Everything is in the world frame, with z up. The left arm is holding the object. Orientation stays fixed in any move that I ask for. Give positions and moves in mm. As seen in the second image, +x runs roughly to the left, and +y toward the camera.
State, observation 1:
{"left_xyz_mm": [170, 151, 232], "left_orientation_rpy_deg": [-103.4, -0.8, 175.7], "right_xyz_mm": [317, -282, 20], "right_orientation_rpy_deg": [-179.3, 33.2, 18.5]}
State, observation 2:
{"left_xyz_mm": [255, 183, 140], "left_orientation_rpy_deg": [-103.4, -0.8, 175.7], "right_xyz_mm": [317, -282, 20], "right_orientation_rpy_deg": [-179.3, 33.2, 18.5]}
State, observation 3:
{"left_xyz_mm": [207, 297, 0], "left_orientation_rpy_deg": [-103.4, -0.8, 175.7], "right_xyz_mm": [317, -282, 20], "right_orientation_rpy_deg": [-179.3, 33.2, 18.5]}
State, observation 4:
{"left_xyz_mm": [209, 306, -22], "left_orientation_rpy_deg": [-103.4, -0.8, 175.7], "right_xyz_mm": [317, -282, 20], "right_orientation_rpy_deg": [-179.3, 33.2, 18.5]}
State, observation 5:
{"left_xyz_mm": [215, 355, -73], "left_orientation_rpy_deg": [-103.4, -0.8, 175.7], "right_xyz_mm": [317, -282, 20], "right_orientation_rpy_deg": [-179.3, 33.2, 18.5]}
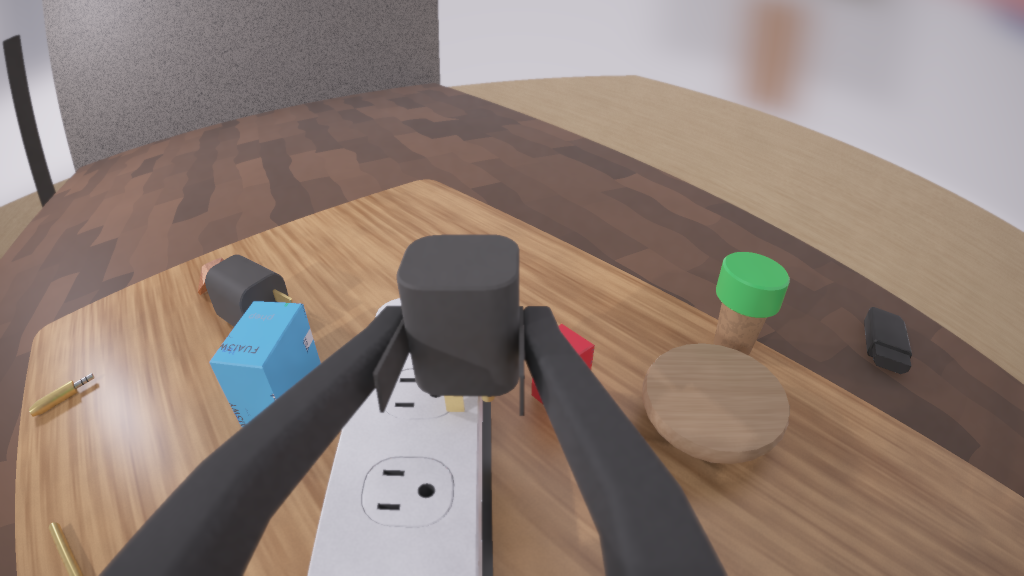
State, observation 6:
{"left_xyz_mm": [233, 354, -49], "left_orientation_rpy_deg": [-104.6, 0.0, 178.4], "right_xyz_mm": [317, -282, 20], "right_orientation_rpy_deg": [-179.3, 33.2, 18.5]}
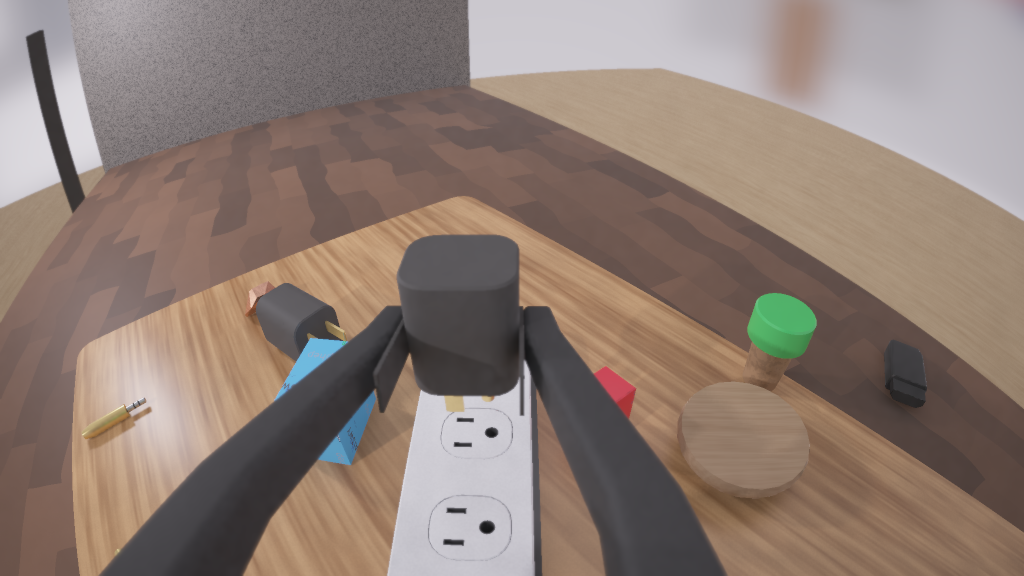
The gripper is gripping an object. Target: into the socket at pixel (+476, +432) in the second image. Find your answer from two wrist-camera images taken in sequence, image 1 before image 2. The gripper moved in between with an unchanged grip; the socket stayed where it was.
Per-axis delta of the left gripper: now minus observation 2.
[-22, 171, -189]
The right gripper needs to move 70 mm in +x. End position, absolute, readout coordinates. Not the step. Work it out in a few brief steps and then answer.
Now at [317, -282, 20]
Move by [70, 0, 0]
x: 317 + 70 = 387
y: -282 + 0 = -282
z: 20 + 0 = 20
Answer: [387, -282, 20]
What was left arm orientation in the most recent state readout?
[-104.6, 0.0, 178.4]
